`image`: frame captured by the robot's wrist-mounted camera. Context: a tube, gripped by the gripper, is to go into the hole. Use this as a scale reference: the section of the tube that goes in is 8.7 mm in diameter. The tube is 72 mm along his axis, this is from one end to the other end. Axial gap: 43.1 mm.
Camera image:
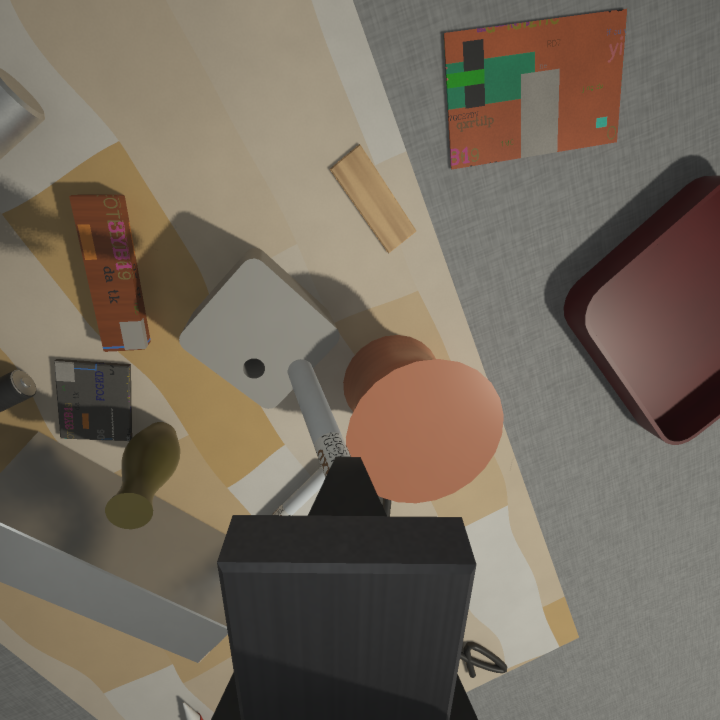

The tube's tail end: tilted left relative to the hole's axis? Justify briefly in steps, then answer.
Tip at (299, 368)
30 mm back along its center line: (323, 429)
If it were straight, that would be at (306, 407)
The difference has a component of 17.5 px right
At about 3.42 px/mm, that's 17.5 / 3.42 = 5.1 mm
Its tail end leans asin(5.1 / 30) = 10° that way, so its tip points left
Final answer: No
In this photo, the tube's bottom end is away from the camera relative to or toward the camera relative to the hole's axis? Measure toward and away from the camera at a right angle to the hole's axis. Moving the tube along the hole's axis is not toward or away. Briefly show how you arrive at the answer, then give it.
Tip at (299, 368), hole at (254, 368)
Gap along the axis ≈ 43.1 mm
Pushed straight in, it lands at (292, 331)
Its miss has a component of 35.5 px toward the camera
Scale that way ≈ 2.16 px/mm
Offset = 35.5 / 2.16 = 16.4 mm
Final answer: Toward
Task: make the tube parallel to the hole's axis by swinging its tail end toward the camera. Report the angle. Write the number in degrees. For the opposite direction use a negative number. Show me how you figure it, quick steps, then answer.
Tip at (299, 368)
30 mm back along its center line: (323, 429)
If it were straight, that would be at (306, 407)
The difference has a component of 26.6 px away from the camera
At about 3.03 px/mm, that's 26.6 / 3.03 = 8.8 mm
Its tail end leans asin(8.8 / 30) = 17° that way, so its tip points toward the camera
Final answer: 17
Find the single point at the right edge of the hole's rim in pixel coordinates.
(265, 368)
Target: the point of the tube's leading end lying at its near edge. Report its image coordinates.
(299, 359)
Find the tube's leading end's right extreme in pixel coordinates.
(310, 366)
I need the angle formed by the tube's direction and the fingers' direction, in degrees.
24°
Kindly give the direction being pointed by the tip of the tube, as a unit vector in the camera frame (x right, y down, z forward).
[-0.32, -0.61, 0.72]
